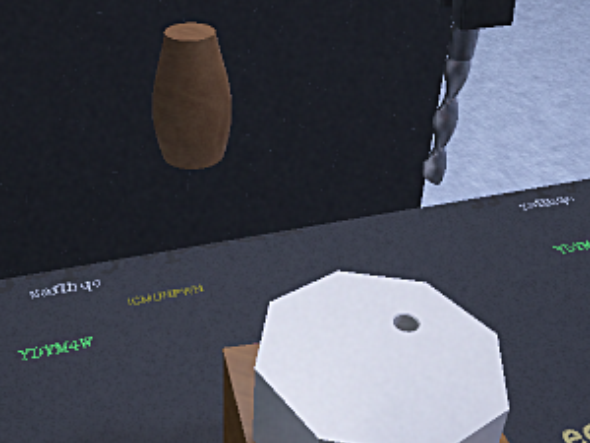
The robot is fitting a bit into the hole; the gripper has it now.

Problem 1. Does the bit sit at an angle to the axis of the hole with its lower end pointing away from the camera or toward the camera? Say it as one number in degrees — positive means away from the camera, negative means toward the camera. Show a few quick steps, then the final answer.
If it were straight, the bit would be seen about 59° from end-on
It's seen about 52° from end-on
Its rear end leans 59 - 52 = 7° toward the camera, so its lower end points away from the camera
So: 7
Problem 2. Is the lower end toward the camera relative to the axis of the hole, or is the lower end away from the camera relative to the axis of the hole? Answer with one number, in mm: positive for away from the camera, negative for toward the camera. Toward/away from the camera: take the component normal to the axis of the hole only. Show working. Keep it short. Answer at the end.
Lower end at (431, 178), hole at (406, 322)
Gap along the axis ≈ 57.4 mm
Pushed straight in, it lands at (406, 322)
Its miss has a component of 0.0 px away from the camera
Scale that way ≈ 1.98 px/mm
Offset = 0.0 / 1.98 = 0.0 mm
So: 0.0
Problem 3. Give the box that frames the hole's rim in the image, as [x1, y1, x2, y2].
[393, 313, 418, 331]
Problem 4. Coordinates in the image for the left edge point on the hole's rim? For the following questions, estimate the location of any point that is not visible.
(393, 319)
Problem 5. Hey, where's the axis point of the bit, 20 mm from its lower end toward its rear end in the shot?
(444, 123)
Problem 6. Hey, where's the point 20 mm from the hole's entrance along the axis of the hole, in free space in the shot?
(414, 276)
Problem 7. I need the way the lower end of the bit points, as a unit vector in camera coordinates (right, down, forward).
[0.02, 0.78, 0.63]
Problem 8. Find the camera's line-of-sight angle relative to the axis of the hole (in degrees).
48 degrees
